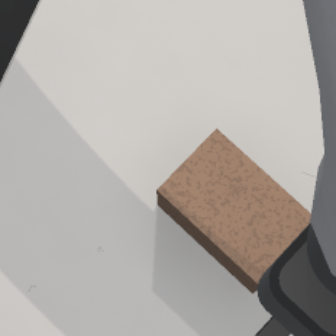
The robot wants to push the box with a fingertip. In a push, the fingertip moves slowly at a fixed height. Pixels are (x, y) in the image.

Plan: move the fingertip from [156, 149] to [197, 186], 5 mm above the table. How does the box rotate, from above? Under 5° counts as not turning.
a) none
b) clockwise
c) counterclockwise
a
